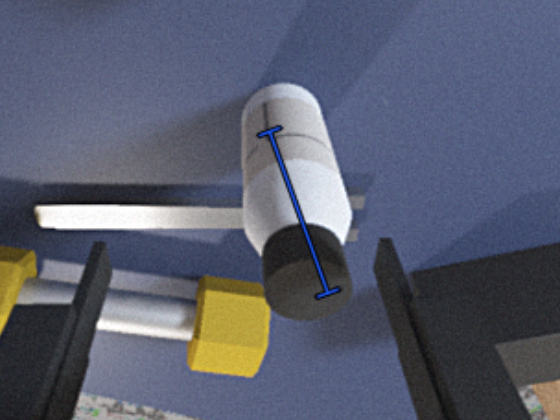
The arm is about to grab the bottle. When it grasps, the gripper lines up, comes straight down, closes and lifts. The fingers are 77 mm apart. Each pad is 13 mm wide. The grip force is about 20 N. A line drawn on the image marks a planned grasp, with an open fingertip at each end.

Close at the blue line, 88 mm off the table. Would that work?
Yes
